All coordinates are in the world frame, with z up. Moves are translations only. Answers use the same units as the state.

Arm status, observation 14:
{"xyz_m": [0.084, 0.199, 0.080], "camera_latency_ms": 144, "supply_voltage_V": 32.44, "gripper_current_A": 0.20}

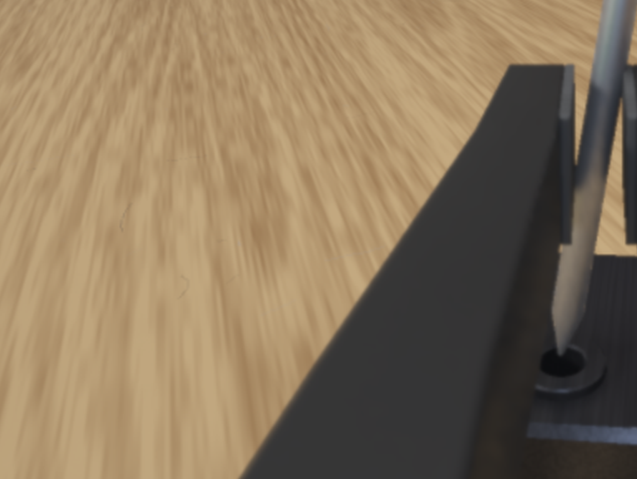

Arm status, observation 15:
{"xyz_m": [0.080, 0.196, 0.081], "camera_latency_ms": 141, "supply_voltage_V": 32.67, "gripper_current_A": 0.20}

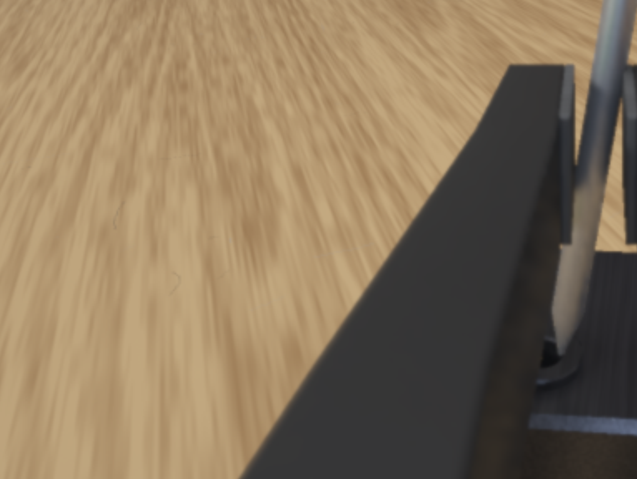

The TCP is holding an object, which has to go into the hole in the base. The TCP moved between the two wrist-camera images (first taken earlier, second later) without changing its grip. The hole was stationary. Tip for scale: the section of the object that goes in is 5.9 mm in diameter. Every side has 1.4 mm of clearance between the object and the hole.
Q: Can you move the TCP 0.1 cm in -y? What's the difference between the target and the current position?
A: [0.000, -0.001, 0.000]
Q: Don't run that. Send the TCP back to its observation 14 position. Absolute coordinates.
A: [0.084, 0.199, 0.080]
